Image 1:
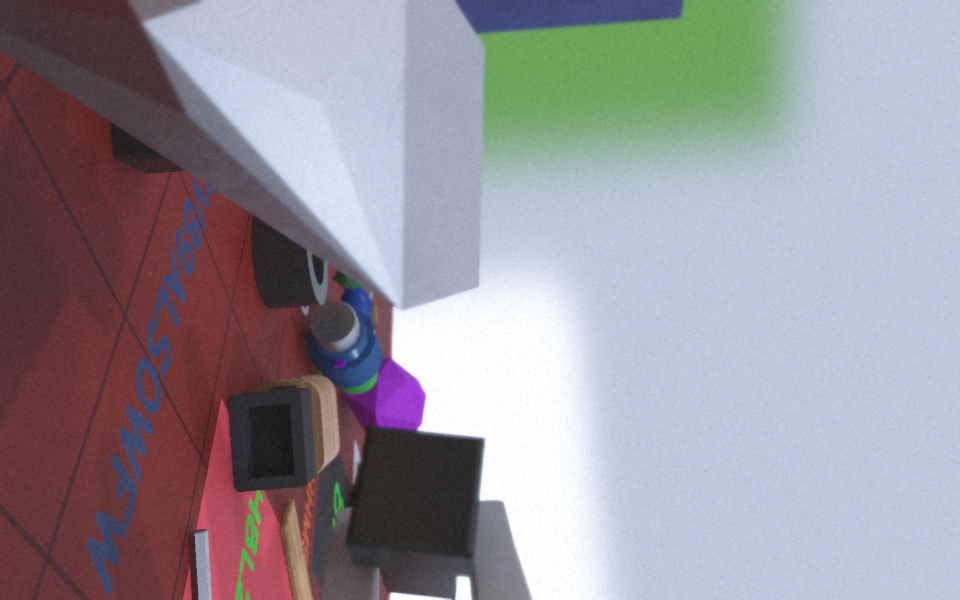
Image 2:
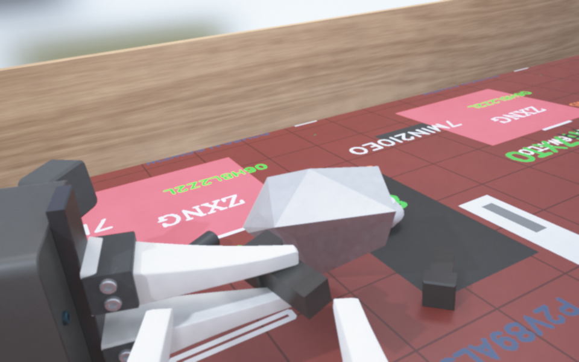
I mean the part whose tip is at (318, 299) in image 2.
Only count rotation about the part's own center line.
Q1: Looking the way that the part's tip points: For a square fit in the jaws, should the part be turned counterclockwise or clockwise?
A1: counterclockwise
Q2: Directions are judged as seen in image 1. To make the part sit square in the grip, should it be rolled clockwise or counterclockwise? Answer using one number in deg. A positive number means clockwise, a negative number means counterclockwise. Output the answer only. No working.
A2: -10
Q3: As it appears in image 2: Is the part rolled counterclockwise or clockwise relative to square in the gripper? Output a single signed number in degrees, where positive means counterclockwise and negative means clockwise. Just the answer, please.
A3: 10
